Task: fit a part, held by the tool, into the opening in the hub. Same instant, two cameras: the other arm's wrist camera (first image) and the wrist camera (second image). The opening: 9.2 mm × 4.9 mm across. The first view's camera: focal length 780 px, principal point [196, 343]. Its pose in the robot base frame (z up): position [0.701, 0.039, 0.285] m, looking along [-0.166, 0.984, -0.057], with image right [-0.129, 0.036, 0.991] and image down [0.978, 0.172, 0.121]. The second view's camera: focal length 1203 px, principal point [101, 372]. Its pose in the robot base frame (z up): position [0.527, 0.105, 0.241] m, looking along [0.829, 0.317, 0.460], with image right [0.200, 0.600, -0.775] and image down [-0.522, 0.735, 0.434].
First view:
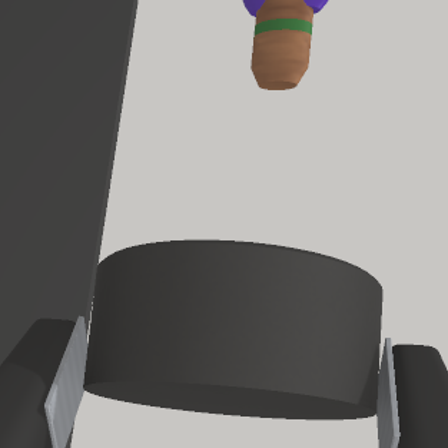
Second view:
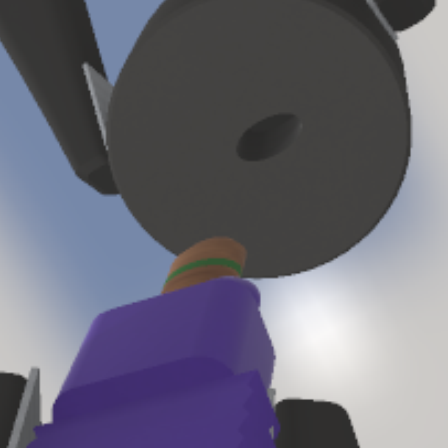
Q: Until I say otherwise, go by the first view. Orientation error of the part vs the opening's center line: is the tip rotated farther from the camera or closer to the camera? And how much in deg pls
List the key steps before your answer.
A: Tip at [277, 85]
10 mm back along its center line: [283, 21]
If it were straight, that would be at [282, 22]
The difference has a component of 1.5 px closer to the camera
At about 3.99 px/mm, that's 1.5 / 3.99 = 0.4 mm
Its rear end leans asin(0.4 / 10) = 2° that way, so its tip points farther from the camera
Final answer: farther, 2°
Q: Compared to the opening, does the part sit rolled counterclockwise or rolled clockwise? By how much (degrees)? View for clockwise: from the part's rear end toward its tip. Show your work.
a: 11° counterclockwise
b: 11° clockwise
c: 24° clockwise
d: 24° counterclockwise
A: Across its tip, its midline runs from [258, 86] to [296, 85]
Matched to the opening, that would run from [258, 84] to [296, 86]
So it's rolled about 11° clockwise
Final answer: b
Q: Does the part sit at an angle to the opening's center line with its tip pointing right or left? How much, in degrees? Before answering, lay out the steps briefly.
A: Tip at [277, 85]
10 mm back along its center line: [283, 21]
If it were straight, that would be at [282, 22]
The difference has a component of 1.2 px right
At about 6.87 px/mm, that's 1.2 / 6.87 = 0.2 mm
Its rear end leans asin(0.2 / 10) = 1° that way, so its tip points left
Final answer: left, 1°
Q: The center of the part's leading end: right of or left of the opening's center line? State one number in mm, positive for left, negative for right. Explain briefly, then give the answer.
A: Tip at [277, 85], opening at [225, 281]
Gap along the axis ≈ 29.4 mm
Pushed straight in, it lands at [262, 283]
Its miss has a component of 36.8 px right
Scale that way ≈ 7.24 px/mm
Offset = 36.8 / 7.24 = 5.1 mm
Final answer: -5.1
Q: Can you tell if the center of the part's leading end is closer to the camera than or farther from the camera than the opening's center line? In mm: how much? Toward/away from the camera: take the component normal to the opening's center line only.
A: closer, 0.6 mm
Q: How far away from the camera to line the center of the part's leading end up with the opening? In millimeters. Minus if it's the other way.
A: 0.6
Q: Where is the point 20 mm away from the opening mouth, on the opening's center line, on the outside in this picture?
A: [236, 146]
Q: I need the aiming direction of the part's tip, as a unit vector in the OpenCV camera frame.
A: [-0.11, 0.99, -0.13]
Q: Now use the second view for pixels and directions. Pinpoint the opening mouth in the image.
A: [268, 137]
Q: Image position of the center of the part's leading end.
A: [211, 250]
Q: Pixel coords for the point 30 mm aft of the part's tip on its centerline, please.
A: [167, 388]
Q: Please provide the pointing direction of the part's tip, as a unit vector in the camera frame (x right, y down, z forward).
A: [0.21, -0.49, 0.85]
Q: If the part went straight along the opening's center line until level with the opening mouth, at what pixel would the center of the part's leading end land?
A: [232, 155]
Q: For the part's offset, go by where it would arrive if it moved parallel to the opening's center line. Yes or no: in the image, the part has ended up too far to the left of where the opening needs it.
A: Yes
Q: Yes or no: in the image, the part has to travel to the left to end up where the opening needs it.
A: No
